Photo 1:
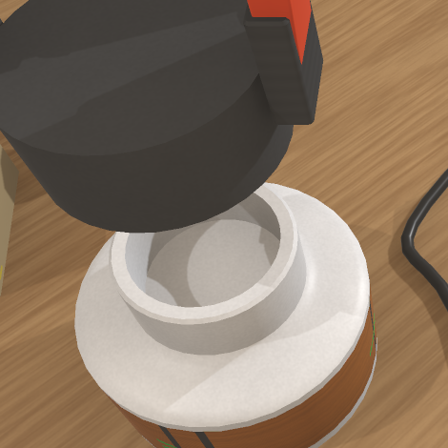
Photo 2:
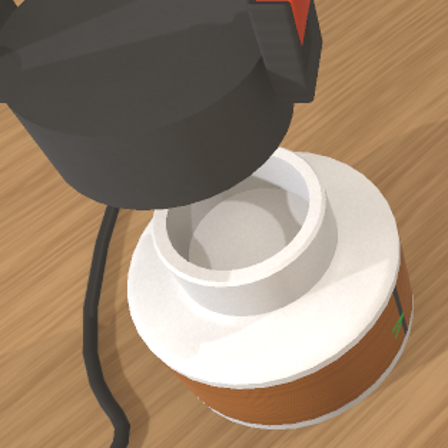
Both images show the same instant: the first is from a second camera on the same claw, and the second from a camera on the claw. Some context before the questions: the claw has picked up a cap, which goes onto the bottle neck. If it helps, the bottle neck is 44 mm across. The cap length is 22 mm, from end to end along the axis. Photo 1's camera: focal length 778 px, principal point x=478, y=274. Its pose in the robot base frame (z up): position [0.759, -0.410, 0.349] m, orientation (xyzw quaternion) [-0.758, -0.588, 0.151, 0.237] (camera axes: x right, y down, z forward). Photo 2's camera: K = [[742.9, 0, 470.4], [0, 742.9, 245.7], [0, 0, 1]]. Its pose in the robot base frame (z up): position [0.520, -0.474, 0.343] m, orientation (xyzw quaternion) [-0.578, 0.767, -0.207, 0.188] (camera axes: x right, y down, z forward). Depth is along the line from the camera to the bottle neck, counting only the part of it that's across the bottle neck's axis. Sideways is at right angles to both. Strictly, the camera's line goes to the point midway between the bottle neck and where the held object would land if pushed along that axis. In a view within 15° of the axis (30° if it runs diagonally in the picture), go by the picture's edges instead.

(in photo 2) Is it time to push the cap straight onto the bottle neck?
No. Swing the cap's tail end 2° to the left, pivoting on its bottom. Shift the cap 2.2 mm to the right. Then guide it straight on.
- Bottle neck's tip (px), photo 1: x=203, y=241
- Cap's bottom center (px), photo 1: x=168, y=132
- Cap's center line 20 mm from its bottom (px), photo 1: x=130, y=54
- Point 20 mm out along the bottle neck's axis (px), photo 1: x=180, y=189
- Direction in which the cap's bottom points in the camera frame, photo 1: [0.00, 0.54, 0.84]
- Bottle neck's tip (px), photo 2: x=238, y=208
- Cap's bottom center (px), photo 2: x=174, y=113
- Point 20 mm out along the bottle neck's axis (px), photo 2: x=210, y=158
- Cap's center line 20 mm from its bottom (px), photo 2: x=137, y=39
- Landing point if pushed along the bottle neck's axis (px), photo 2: x=230, y=213
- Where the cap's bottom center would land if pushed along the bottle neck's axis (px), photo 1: x=212, y=237
